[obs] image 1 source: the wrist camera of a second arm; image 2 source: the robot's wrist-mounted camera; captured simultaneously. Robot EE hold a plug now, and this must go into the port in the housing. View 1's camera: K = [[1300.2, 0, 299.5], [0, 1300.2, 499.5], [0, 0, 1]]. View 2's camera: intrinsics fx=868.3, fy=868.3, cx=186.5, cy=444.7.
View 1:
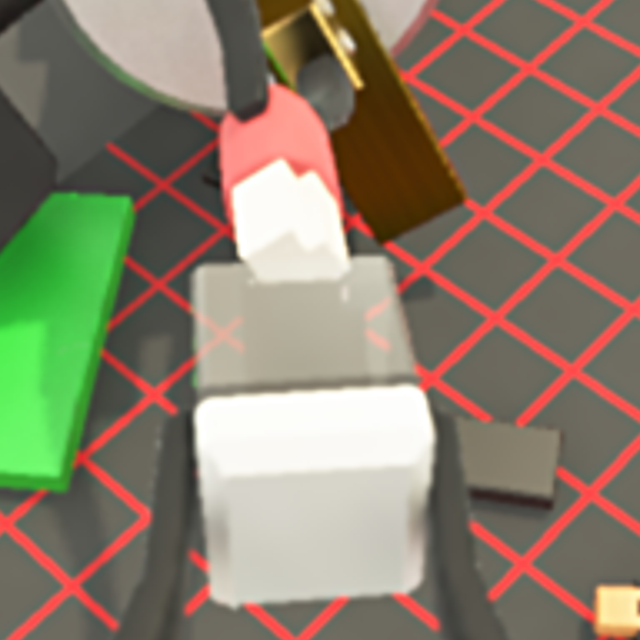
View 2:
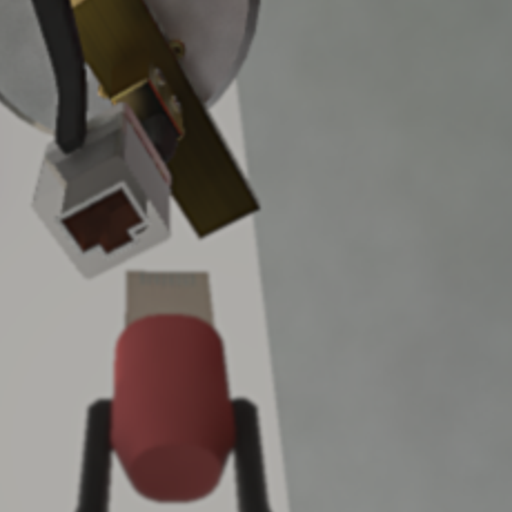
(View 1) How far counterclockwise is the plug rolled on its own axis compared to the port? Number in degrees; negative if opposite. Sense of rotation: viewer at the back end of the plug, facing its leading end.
-31
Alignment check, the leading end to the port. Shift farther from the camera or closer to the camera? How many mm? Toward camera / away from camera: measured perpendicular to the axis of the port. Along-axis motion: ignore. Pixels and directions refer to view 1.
Closer, 11.4 mm
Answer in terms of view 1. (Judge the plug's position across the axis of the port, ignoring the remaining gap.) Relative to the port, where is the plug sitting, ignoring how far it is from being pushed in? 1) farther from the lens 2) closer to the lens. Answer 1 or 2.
1
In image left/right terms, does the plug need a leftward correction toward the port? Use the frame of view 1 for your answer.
Yes
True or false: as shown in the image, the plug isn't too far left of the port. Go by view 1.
True
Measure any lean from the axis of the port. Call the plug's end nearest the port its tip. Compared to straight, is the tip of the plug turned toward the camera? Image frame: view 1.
Yes
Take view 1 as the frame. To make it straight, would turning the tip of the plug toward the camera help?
No
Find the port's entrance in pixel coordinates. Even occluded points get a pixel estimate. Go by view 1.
(292, 345)
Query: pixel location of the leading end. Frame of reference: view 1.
(294, 279)
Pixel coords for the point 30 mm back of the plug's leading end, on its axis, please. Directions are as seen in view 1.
(275, 151)
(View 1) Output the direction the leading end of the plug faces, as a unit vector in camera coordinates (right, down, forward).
[0.09, 0.67, -0.74]
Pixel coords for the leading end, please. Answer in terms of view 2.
(166, 290)
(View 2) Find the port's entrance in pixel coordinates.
(102, 220)
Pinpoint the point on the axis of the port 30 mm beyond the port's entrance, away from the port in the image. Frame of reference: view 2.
(90, 324)
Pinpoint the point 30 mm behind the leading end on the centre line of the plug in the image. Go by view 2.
(173, 427)
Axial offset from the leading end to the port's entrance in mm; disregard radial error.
26.7 mm
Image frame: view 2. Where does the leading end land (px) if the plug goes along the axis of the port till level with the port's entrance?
(166, 201)
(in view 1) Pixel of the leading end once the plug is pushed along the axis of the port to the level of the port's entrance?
(318, 438)
